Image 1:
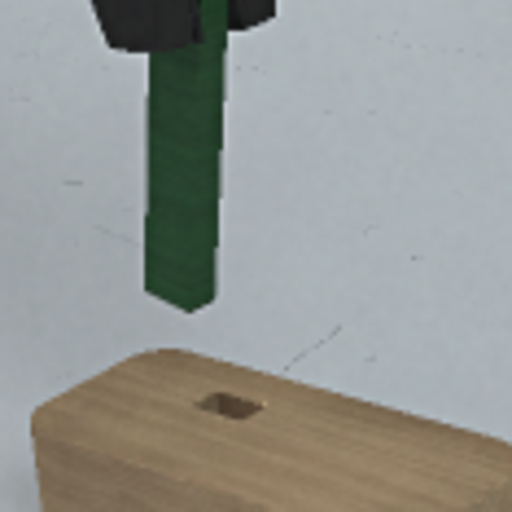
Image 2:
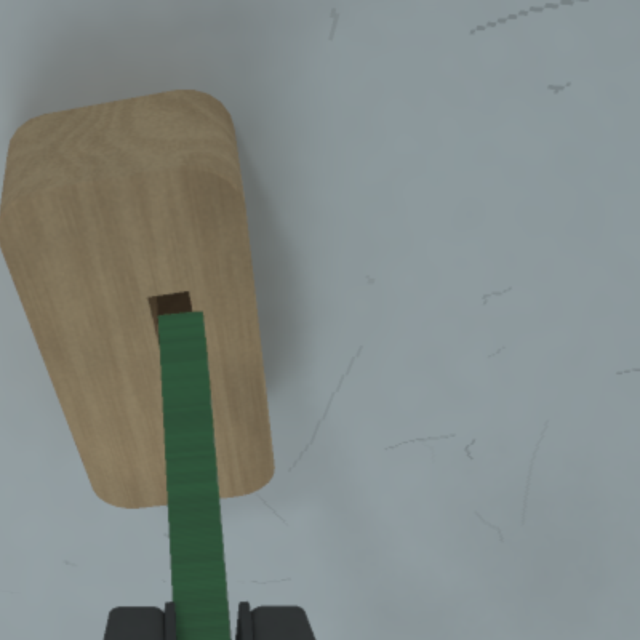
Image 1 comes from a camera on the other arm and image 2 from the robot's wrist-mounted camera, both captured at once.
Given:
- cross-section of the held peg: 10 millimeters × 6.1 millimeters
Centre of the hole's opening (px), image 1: (229, 405)
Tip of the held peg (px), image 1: (179, 298)
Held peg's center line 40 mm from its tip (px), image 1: (187, 57)
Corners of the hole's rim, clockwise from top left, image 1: (191, 405), (217, 390), (266, 405), (241, 420)
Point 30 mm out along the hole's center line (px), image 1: (215, 227)
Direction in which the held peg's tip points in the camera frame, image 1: [-0.08, 0.82, 0.57]
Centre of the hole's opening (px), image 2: (173, 319)
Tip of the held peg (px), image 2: (183, 333)
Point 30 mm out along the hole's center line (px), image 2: (181, 467)
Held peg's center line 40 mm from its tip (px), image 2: (202, 606)
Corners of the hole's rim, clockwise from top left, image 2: (147, 297), (189, 291), (197, 339), (158, 345)
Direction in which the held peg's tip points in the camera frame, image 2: [-0.03, -0.87, 0.49]
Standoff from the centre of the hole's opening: 15 mm
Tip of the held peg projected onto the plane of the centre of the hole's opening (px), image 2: (179, 262)
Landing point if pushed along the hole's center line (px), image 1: (187, 384)
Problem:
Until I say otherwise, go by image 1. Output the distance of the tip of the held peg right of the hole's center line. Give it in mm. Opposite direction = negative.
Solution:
-7
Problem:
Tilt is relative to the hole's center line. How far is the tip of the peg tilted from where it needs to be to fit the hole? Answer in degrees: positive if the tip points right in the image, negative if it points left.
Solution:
-6°
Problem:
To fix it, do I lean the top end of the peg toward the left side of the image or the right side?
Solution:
Left side
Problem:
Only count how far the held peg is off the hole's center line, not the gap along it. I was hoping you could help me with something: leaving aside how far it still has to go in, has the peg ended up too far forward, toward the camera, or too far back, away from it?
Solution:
back
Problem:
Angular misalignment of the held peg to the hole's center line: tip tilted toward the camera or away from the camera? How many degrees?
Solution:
Away, 6 degrees
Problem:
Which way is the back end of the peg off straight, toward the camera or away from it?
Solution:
Toward the camera, by 6°.
